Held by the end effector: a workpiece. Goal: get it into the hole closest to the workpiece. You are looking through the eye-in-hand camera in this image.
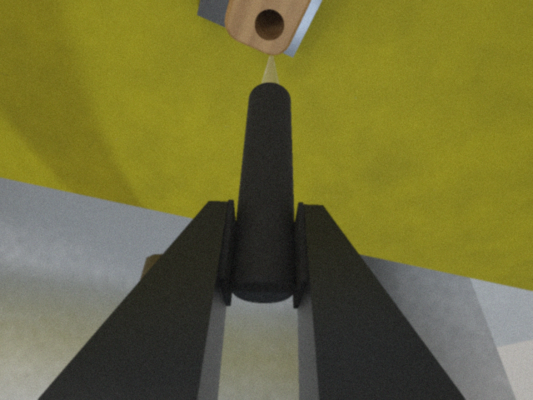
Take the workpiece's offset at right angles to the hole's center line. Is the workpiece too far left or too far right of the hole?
right
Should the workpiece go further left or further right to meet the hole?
left
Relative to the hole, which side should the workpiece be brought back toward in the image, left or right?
Left
